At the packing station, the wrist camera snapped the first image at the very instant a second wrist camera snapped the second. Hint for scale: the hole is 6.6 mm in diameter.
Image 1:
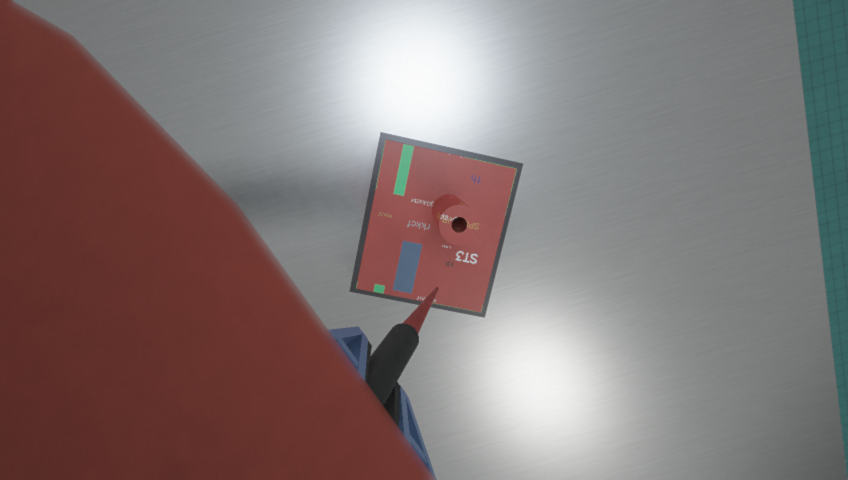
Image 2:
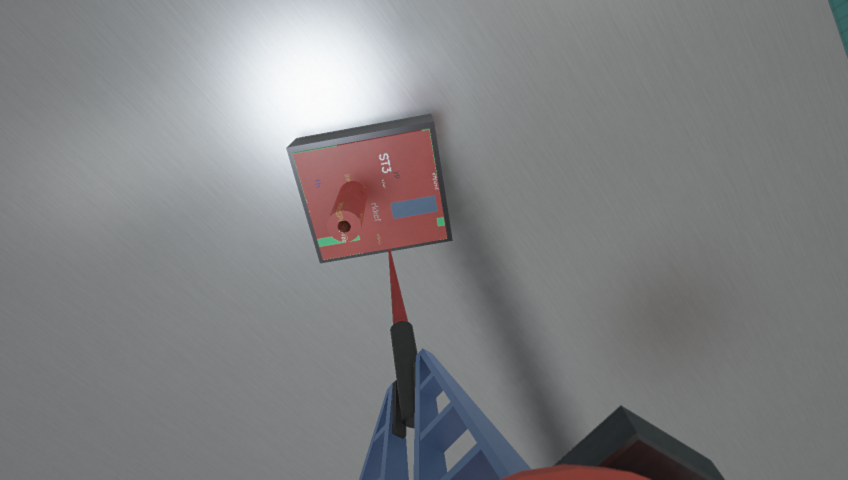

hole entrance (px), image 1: [459, 224]
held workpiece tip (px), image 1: [437, 288]
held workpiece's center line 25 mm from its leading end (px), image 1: [421, 311]
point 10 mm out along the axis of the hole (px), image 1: [462, 228]
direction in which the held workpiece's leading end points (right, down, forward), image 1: [0.22, -0.19, 0.96]
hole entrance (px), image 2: [344, 226]
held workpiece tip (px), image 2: [389, 250]
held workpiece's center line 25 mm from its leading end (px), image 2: [395, 288]
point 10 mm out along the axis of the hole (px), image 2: [341, 234]
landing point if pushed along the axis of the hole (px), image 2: [390, 230]
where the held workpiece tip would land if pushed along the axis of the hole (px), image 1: [433, 272]

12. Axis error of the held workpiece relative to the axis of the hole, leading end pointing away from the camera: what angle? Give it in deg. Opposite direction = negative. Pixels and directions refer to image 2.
-13

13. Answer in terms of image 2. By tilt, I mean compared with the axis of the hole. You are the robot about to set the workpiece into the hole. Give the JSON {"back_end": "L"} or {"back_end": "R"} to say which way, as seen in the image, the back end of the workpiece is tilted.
{"back_end": "R"}

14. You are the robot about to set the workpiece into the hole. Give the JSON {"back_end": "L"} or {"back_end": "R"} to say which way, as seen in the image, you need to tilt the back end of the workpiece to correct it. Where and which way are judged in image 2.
{"back_end": "L"}
